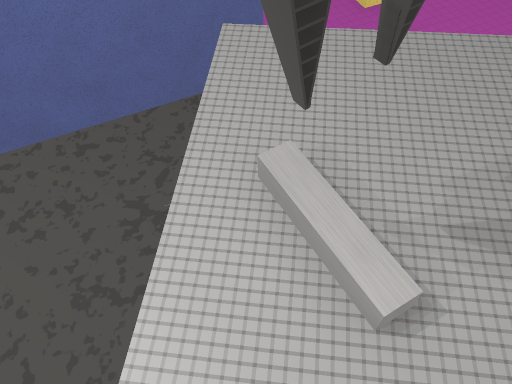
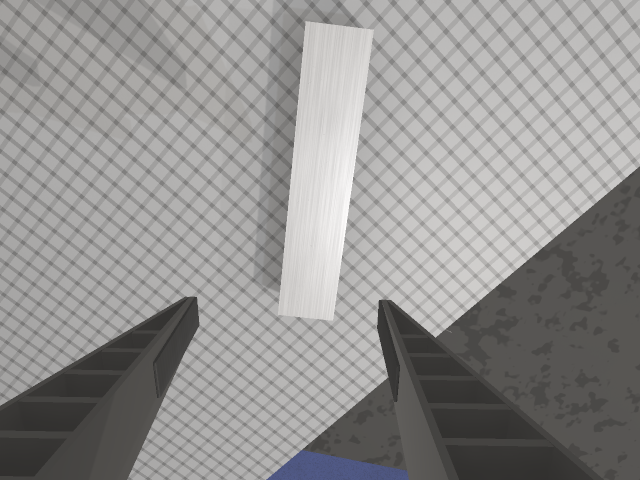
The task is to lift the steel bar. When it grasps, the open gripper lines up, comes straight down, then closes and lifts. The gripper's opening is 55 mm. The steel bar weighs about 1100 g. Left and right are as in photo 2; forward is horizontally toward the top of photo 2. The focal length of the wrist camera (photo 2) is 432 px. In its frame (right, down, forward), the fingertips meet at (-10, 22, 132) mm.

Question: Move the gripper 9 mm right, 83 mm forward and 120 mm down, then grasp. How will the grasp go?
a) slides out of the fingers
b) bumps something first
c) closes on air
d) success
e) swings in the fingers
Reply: e

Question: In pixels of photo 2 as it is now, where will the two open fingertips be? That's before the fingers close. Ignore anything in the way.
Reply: (265, 53) and (373, 54)

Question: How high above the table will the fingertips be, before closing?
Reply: 12 mm

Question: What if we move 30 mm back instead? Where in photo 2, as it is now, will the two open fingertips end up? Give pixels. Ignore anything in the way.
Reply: (206, 393) and (373, 396)

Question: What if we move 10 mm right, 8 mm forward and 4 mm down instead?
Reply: (232, 282) and (411, 284)

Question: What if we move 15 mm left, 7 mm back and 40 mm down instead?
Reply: (188, 279) and (326, 281)

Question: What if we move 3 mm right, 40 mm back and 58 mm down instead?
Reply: (246, 330) and (365, 332)

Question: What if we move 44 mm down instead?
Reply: (228, 259) and (364, 261)

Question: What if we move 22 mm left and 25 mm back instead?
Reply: (136, 380) and (305, 383)
